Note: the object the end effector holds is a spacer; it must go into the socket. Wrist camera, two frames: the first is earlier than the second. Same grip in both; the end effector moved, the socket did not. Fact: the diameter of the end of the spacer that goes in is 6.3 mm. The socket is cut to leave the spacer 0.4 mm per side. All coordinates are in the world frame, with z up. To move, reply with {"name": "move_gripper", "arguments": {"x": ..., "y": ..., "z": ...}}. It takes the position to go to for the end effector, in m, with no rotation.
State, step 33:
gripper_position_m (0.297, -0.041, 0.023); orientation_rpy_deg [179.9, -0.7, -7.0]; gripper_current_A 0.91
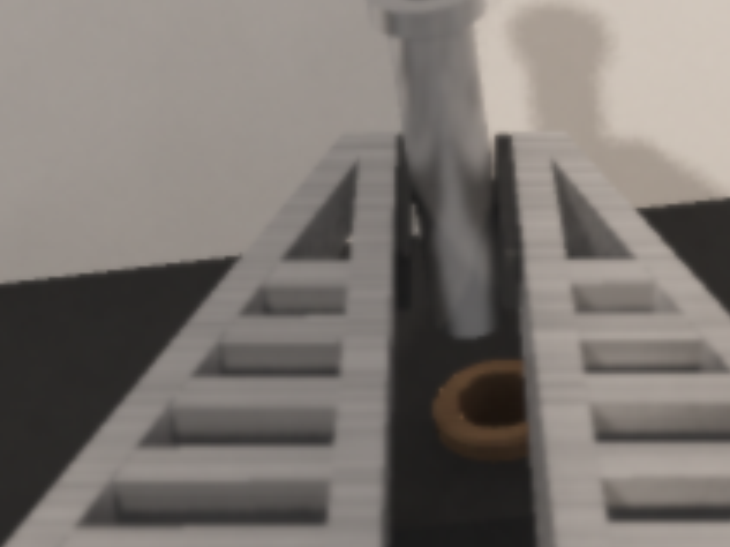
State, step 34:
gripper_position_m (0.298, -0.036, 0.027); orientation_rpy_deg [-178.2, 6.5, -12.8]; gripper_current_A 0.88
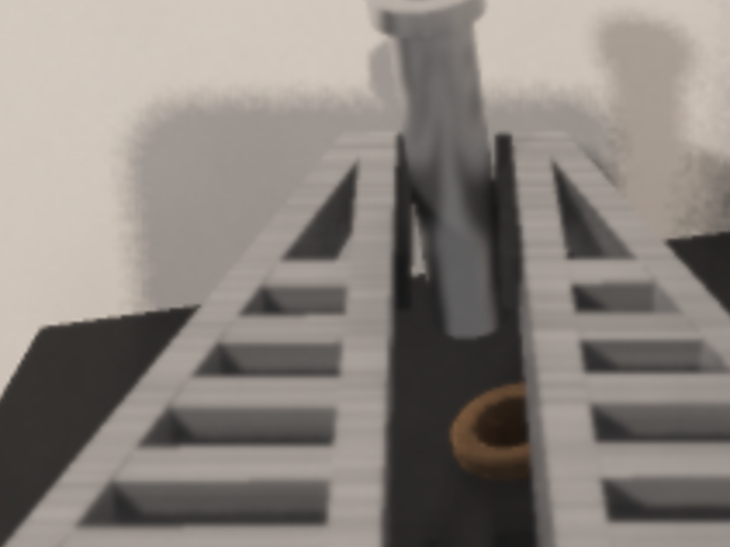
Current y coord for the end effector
-0.036
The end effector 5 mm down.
{"name": "move_gripper", "arguments": {"x": 0.298, "y": -0.036, "z": 0.022}}
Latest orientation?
[-178.2, 6.5, -12.8]
